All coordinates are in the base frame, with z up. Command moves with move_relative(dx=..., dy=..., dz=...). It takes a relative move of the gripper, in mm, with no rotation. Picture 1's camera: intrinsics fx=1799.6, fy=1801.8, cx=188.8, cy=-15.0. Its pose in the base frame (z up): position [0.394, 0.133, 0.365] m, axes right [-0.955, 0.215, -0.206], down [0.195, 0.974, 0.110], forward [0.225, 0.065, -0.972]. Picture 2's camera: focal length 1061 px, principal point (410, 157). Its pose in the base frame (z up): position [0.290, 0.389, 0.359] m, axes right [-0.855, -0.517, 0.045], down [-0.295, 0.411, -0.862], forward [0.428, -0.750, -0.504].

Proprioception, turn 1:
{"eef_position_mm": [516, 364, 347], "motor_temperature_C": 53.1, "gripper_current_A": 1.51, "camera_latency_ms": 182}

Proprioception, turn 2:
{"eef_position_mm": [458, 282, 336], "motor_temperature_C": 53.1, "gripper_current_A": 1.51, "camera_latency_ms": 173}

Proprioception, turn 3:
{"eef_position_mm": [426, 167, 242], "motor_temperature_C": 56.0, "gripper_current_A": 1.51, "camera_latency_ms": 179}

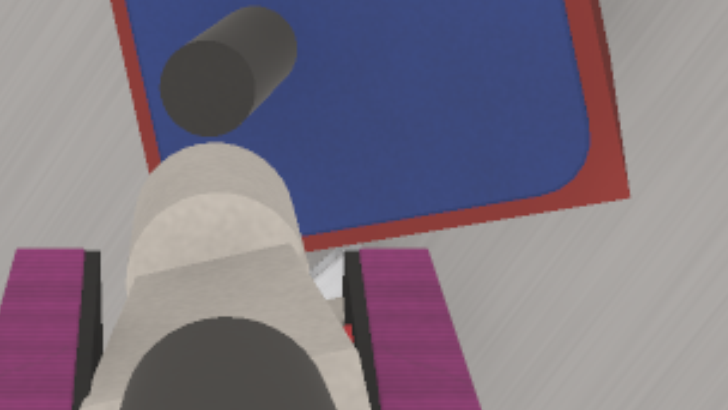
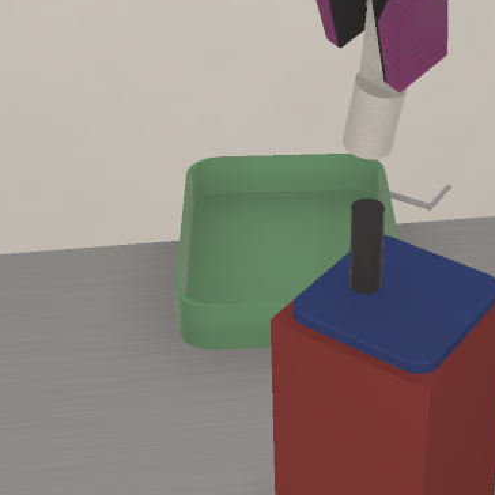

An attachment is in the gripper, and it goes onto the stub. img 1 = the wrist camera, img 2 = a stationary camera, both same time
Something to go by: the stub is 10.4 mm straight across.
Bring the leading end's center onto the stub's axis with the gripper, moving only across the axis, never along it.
move_relative(dx=4, dy=-8, dz=0)
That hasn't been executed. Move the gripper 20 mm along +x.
move_relative(dx=20, dy=0, dz=0)
